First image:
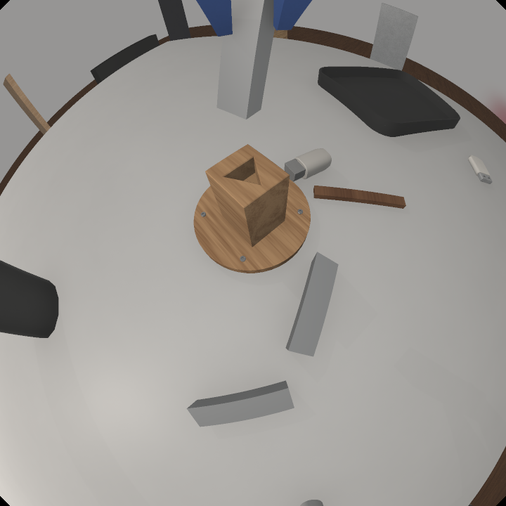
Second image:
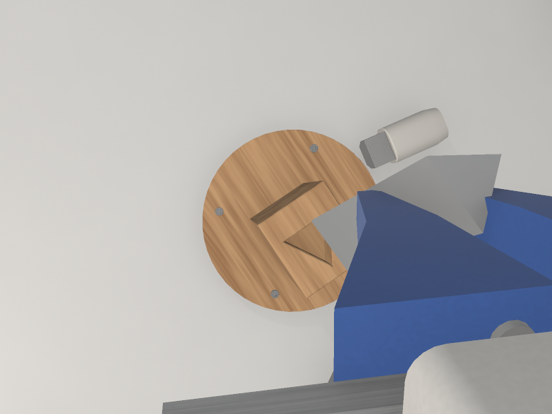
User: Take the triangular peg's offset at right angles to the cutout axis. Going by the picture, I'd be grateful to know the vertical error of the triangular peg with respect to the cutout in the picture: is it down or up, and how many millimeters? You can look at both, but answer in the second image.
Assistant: Up, 4.2 mm
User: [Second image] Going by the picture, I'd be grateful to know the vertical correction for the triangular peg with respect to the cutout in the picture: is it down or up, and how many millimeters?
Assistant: Down, 4.2 mm
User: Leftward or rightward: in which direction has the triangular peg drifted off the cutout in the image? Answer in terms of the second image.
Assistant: Rightward
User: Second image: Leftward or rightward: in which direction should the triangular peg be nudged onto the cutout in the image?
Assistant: Leftward
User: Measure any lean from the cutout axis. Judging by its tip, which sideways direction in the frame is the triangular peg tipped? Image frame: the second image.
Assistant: Left
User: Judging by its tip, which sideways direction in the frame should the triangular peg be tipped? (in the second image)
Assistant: Right
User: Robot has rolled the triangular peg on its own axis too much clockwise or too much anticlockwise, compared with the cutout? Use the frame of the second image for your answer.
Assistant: clockwise
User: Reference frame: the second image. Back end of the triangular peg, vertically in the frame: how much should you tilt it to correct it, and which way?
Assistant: 15°, down
